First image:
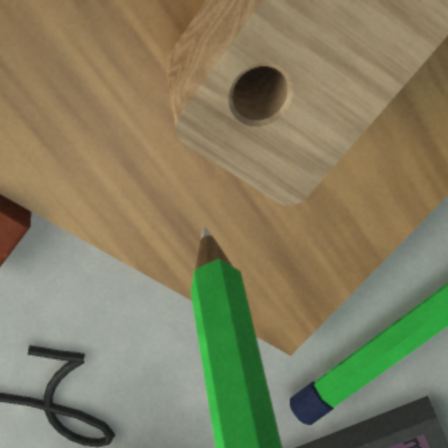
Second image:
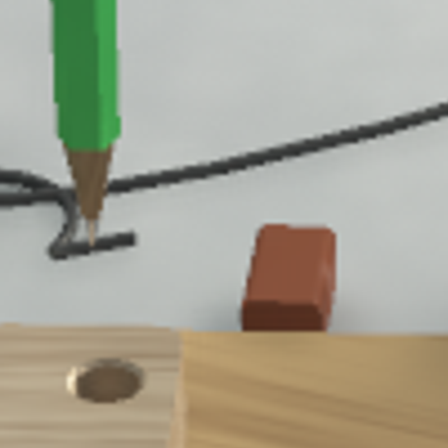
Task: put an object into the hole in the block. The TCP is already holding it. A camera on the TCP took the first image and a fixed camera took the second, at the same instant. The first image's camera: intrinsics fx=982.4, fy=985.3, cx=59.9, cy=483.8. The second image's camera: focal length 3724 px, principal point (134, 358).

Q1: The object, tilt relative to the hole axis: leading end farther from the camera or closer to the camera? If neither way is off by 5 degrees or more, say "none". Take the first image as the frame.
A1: none
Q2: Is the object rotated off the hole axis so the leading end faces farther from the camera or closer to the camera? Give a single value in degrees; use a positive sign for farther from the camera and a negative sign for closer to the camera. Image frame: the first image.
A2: 1
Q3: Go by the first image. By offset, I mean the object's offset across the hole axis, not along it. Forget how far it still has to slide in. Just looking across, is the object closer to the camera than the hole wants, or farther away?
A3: farther away
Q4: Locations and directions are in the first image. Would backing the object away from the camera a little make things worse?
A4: Yes
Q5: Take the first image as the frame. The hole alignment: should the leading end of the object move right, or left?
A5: Right
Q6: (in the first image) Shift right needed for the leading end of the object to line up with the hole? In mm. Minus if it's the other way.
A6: 18
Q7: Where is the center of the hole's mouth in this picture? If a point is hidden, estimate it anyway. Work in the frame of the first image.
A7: (260, 95)
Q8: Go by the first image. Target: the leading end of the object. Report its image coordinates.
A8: (205, 229)
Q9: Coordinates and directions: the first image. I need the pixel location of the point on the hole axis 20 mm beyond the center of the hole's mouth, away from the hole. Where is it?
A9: (275, 138)
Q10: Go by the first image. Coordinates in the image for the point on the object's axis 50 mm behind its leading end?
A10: (232, 366)
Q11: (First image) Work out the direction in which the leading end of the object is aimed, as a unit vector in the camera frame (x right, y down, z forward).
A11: [0.01, -0.69, 0.73]
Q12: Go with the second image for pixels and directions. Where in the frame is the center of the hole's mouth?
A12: (106, 380)
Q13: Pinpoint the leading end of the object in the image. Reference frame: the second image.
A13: (92, 241)
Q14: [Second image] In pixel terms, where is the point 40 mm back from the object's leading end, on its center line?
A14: (84, 41)
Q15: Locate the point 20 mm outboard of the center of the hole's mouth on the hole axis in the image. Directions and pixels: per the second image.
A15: (101, 281)
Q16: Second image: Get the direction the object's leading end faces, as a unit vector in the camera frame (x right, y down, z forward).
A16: [0.03, 0.82, 0.57]
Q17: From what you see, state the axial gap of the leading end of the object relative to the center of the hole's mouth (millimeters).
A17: 11 mm
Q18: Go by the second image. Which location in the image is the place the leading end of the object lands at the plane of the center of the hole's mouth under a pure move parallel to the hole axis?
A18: (95, 294)
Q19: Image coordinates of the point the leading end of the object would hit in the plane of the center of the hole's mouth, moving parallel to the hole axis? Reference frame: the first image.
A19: (200, 204)
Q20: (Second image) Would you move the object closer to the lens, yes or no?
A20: Yes
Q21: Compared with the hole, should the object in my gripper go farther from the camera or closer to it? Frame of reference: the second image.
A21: It should go closer to the camera.
